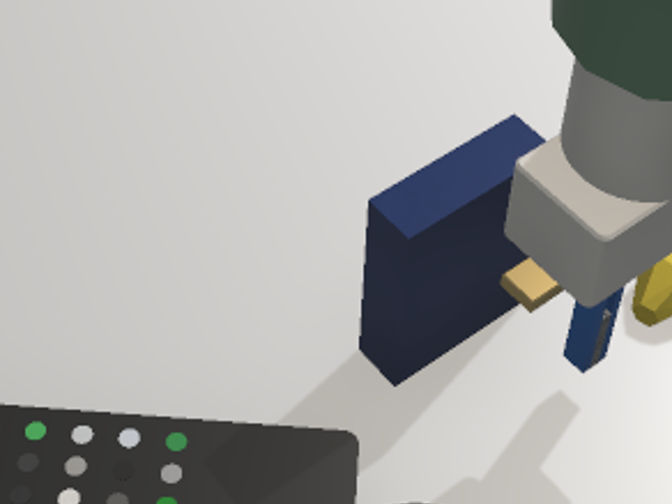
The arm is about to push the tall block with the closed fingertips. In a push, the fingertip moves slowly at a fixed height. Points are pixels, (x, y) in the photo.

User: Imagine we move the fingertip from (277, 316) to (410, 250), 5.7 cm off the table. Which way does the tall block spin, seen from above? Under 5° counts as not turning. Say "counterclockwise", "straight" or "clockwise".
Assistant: straight
